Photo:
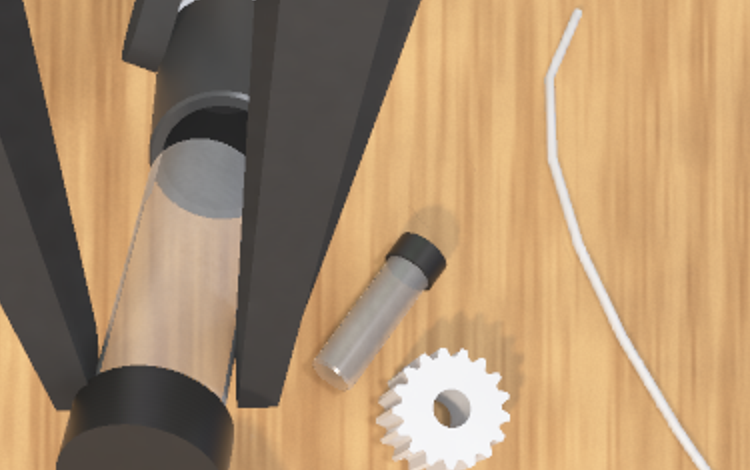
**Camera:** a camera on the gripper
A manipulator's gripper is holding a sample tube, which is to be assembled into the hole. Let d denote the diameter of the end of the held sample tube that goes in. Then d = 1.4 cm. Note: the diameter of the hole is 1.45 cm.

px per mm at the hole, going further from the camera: 7.2
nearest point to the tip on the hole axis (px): (220, 178)
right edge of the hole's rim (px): (280, 163)
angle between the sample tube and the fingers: 62 deg
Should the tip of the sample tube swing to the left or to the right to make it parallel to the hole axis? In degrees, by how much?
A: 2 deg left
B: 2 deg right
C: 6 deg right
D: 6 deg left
D
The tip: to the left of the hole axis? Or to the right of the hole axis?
left
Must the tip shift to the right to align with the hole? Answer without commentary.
yes
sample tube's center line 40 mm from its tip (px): (153, 424)
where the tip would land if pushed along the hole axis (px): (207, 166)
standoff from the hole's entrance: 4 mm
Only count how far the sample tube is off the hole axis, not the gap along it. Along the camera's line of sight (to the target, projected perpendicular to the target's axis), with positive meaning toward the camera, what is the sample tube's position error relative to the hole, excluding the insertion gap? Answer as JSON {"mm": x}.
{"mm": -1}
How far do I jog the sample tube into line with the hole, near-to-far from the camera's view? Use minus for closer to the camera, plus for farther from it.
-1 mm
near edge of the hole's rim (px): (224, 105)
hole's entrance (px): (221, 160)
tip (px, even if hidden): (206, 185)
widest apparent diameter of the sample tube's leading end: 104 px
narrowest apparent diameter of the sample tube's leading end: 88 px
